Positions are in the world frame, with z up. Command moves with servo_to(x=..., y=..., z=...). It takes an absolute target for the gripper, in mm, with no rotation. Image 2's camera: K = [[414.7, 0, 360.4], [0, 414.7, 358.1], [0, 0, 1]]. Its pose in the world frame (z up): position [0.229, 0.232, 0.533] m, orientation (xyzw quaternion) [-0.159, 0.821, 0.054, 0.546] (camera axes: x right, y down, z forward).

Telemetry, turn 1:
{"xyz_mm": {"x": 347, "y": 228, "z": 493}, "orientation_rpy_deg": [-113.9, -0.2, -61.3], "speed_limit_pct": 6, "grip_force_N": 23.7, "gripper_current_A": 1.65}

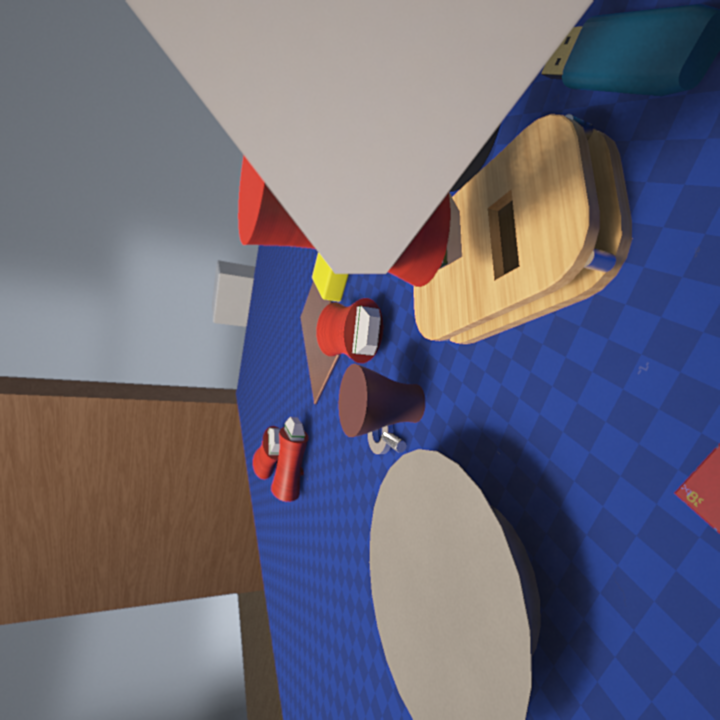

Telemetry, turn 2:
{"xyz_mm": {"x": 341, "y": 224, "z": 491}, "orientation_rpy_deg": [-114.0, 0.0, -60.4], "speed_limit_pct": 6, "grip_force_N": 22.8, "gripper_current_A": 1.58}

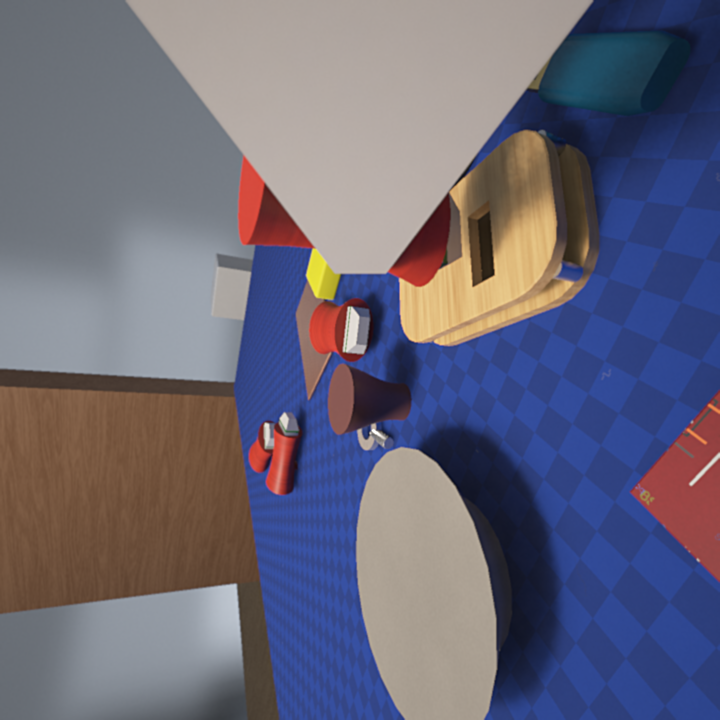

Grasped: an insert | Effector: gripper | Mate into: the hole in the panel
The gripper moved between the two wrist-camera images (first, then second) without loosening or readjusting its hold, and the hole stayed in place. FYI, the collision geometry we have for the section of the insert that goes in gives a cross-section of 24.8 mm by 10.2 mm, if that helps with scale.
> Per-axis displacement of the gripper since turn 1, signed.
{"x": -6, "y": -4, "z": -2}
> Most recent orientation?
[-114.0, 0.0, -60.4]
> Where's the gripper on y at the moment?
224 mm
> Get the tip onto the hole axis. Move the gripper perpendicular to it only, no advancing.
servo_to(x=341, y=224, z=491)
